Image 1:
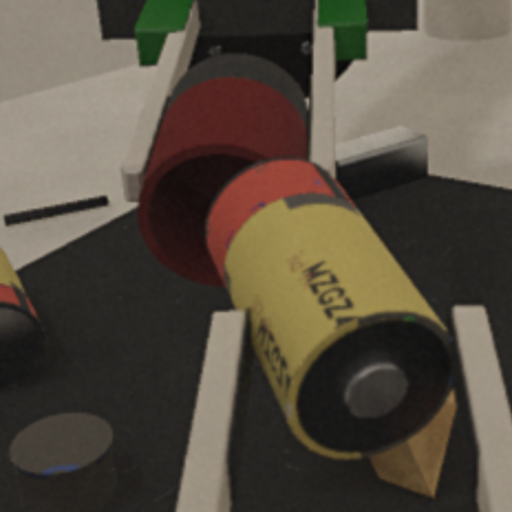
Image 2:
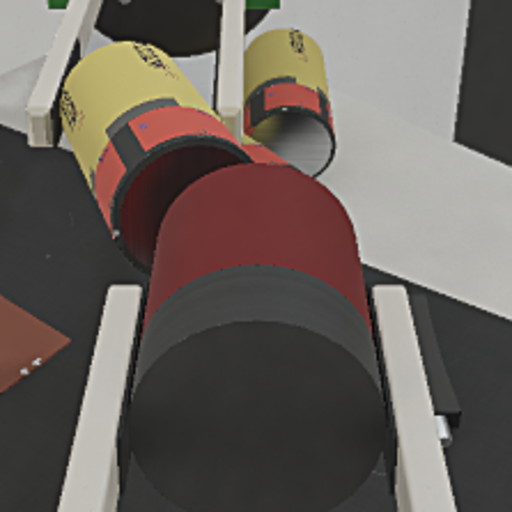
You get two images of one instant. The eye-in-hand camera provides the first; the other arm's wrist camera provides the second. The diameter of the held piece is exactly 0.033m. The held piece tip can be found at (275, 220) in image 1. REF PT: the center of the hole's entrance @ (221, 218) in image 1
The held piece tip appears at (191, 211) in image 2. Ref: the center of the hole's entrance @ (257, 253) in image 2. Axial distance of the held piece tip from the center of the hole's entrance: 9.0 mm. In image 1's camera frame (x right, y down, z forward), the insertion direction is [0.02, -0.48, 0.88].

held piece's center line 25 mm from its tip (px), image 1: (310, 280)
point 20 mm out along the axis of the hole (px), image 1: (213, 266)
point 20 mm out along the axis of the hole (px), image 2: (257, 205)
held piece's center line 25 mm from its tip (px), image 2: (160, 161)
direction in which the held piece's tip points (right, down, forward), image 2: [0.33, 0.37, -0.87]
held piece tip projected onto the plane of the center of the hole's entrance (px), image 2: (188, 233)
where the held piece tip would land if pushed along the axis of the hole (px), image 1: (277, 200)

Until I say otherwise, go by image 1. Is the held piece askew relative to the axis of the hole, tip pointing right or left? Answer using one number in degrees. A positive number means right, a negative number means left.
-19

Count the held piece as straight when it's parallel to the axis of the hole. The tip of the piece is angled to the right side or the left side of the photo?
It is angled to the left side.

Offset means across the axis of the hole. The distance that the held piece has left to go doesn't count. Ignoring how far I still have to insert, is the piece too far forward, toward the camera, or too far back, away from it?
It's too far forward.

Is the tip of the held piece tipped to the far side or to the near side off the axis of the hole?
far side

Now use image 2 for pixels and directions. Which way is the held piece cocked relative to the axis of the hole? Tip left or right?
right

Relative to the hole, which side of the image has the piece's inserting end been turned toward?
Right

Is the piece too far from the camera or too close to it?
Too close to the camera, by 3.7 mm.
